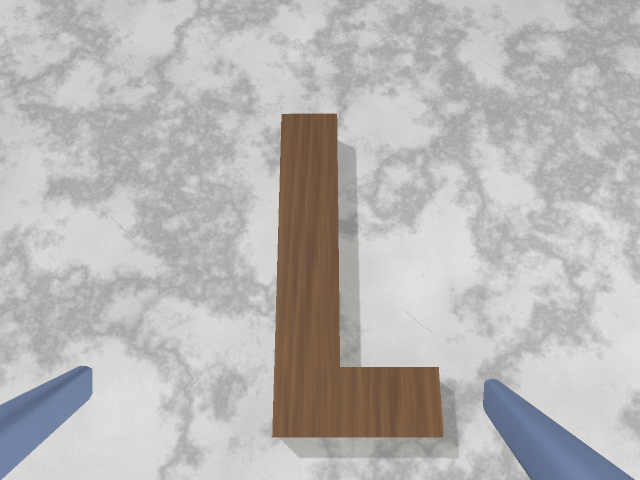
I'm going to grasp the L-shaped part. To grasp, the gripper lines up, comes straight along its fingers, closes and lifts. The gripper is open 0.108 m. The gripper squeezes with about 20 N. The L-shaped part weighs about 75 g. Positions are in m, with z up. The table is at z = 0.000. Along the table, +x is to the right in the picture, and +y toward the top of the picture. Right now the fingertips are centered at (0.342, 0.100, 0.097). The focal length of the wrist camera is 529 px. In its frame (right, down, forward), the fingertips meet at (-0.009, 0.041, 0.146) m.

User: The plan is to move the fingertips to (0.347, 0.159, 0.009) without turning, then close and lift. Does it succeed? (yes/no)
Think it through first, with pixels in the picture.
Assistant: Open fingertips: (197, 265) and (427, 272)
Their height above the table: 0.009 m
Way in: clear.
The fingers overlap it by 0.019 m from their tips.
Width at the pads: 0.026 m
Once gripped, the pads press on it head-on.
Weight: about 75 g
Center of mass: (324, 293)
The pads can hold that.
Answer: yes
